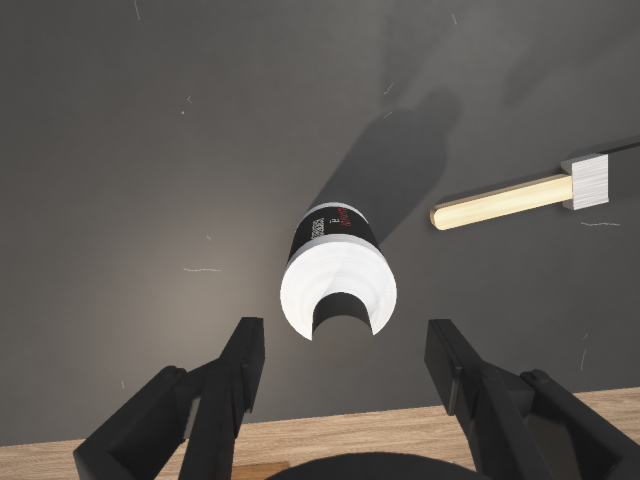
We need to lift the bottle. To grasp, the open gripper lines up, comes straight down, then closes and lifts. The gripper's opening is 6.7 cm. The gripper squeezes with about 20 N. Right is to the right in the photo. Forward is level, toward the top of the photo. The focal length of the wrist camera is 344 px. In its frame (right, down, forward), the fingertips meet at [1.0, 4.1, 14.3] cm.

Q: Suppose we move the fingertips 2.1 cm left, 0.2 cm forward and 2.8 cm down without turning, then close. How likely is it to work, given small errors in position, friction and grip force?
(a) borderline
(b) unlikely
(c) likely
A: a

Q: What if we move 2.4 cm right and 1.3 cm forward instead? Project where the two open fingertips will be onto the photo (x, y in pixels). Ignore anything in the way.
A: [321, 311] and [487, 312]

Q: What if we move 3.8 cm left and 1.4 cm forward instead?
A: [167, 307] and [333, 308]

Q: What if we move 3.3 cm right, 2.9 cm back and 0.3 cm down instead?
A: [342, 390] and [491, 392]

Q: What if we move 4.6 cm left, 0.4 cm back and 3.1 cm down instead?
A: [184, 309] and [316, 310]

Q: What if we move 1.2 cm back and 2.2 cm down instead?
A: [273, 332] and [410, 334]

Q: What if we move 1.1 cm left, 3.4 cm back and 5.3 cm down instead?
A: [263, 336] and [376, 337]

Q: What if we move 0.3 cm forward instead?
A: [263, 331] and [425, 332]

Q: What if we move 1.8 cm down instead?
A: [270, 316] and [414, 317]
